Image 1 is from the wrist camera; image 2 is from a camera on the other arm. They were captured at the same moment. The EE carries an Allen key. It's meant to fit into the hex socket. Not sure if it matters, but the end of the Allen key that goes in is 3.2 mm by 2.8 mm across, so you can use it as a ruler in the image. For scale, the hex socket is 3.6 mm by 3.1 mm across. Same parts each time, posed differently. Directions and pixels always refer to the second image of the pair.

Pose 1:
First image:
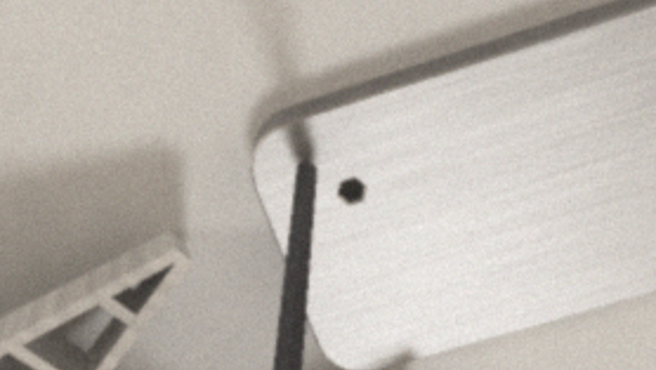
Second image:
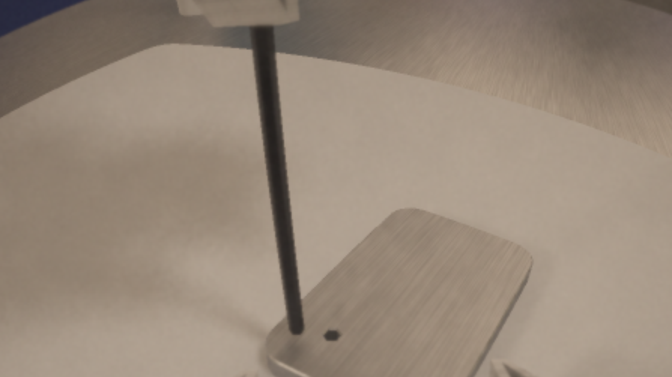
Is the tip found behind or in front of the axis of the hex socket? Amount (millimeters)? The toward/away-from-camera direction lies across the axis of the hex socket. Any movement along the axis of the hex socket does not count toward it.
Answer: 0 mm
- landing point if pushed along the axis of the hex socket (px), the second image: [297, 337]
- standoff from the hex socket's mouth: 2 mm

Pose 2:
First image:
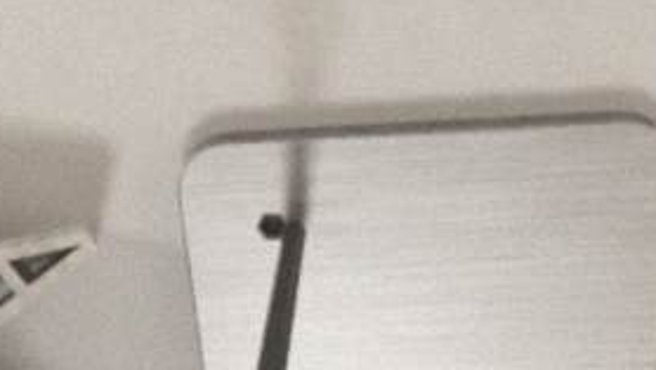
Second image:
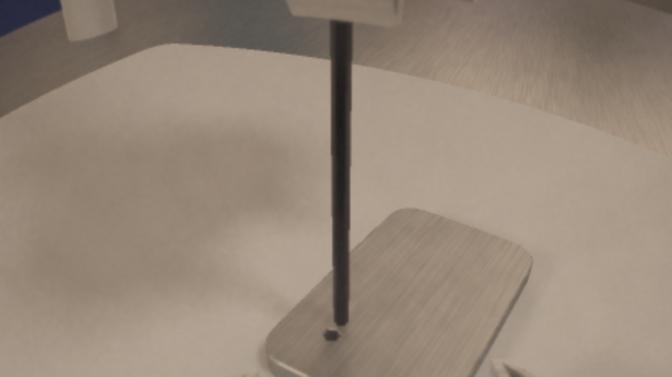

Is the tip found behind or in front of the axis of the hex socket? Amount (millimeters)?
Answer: behind, 2 mm
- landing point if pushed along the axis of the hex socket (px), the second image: [341, 325]
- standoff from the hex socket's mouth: 1 mm

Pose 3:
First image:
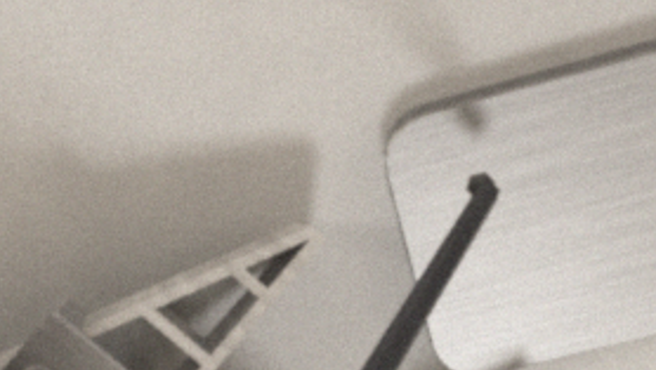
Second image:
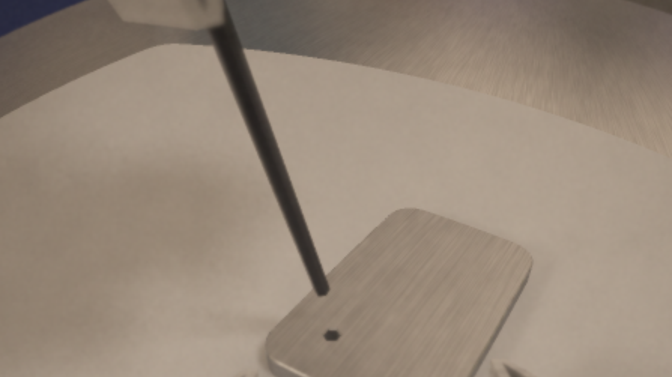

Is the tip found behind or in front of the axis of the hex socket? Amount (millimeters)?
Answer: behind, 2 mm
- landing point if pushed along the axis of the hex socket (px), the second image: [323, 328]
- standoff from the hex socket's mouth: 10 mm

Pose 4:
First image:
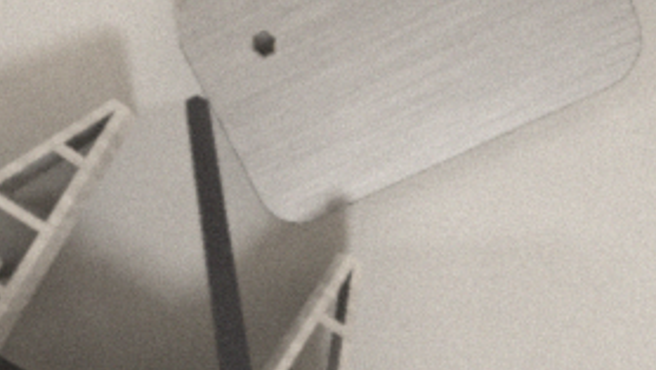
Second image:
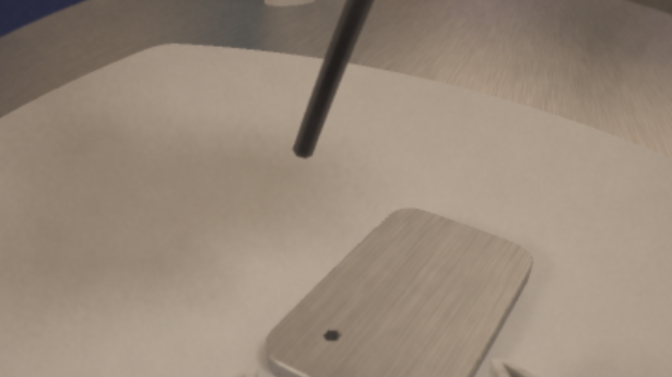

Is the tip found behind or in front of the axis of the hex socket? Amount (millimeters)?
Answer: in front, 2 mm
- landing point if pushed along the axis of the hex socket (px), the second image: [312, 343]
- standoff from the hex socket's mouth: 43 mm

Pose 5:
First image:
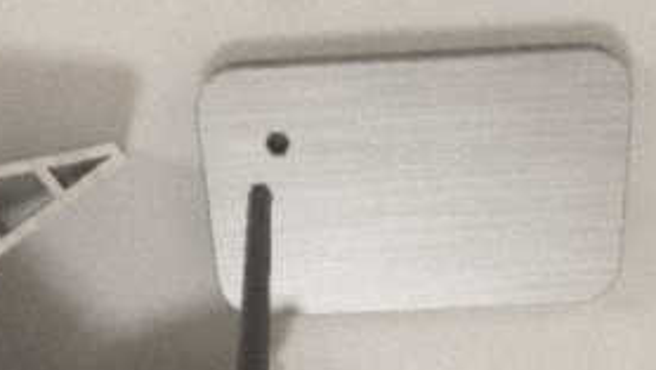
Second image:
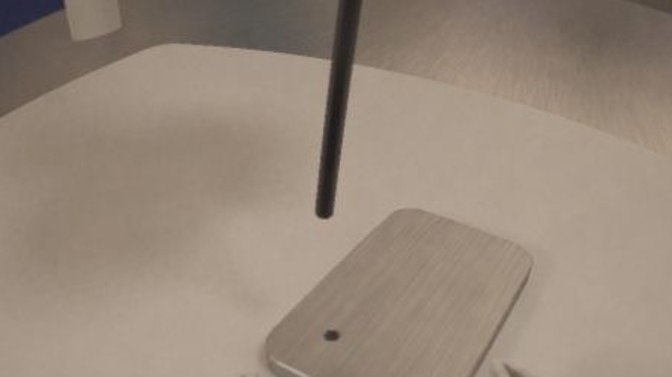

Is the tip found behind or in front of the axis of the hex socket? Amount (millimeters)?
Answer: behind, 1 mm
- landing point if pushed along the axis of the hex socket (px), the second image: [327, 331]
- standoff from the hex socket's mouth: 29 mm

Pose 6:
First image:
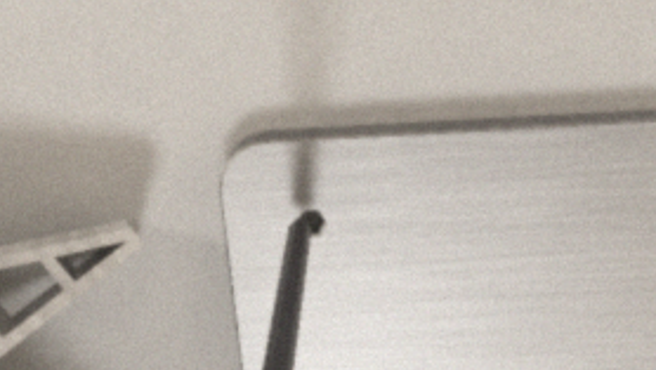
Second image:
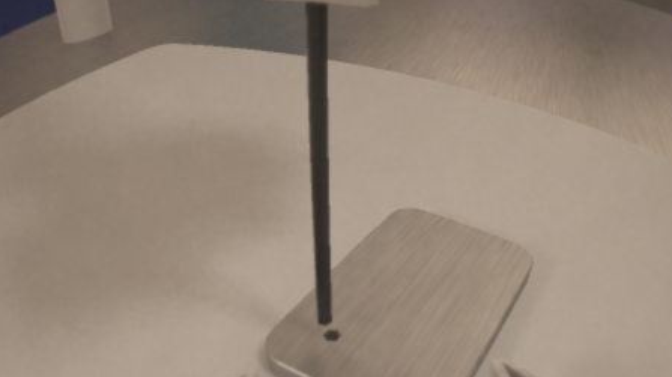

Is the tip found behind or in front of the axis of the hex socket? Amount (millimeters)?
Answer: in front, 1 mm
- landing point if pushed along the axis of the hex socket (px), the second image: [325, 336]
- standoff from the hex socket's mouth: 4 mm
